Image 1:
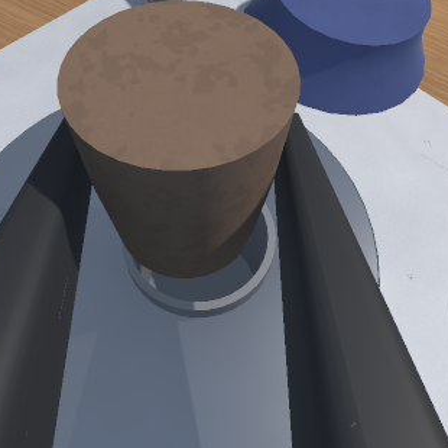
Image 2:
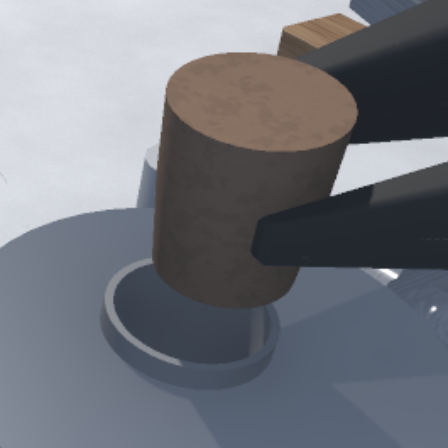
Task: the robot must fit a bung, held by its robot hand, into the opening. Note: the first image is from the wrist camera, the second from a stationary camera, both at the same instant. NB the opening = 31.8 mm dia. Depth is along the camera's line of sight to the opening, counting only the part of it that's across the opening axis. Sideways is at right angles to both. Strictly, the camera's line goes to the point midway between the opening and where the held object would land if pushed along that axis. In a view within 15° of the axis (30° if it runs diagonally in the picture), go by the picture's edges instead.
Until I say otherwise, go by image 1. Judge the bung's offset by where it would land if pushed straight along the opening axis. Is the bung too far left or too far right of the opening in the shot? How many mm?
Left, 2.4 mm

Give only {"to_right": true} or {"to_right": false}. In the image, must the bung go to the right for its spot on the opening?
{"to_right": true}

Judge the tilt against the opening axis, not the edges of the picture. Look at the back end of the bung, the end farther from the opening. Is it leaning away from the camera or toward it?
Away

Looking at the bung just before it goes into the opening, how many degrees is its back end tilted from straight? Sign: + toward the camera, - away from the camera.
-3°

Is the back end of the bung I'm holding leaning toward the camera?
No.

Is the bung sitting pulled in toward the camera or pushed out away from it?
Pulled in toward the camera, 2.1 mm.

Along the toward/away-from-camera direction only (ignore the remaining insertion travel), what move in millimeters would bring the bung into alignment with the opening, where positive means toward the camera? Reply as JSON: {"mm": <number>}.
{"mm": -2.1}
